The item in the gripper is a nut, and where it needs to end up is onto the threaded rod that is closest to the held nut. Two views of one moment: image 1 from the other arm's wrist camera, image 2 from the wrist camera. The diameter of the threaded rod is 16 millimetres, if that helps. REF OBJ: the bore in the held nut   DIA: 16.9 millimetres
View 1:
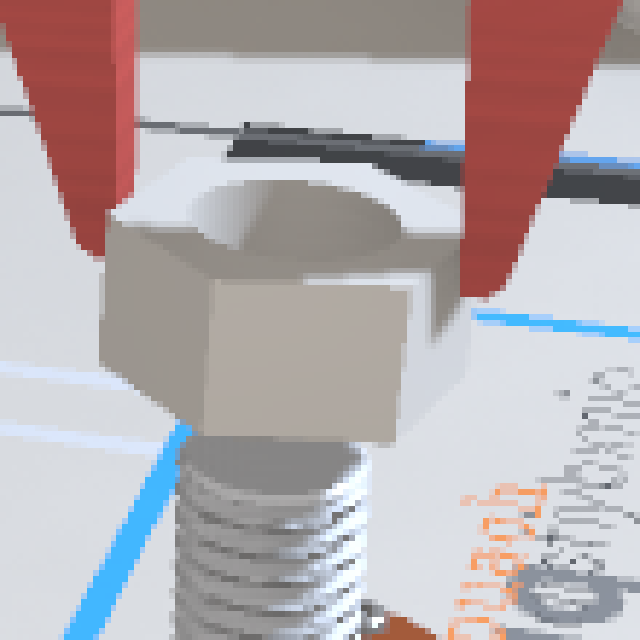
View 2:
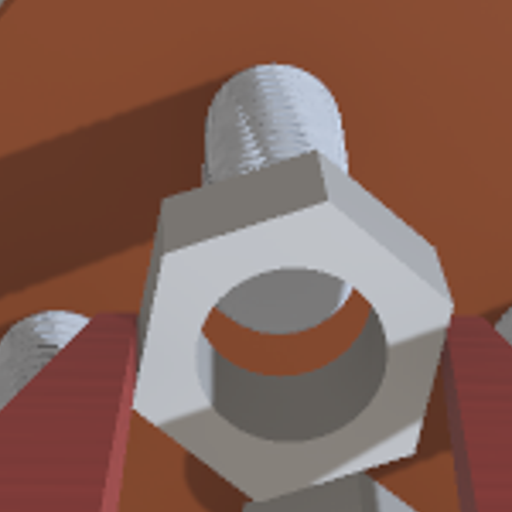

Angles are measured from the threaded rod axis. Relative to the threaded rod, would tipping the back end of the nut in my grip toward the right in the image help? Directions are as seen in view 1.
No
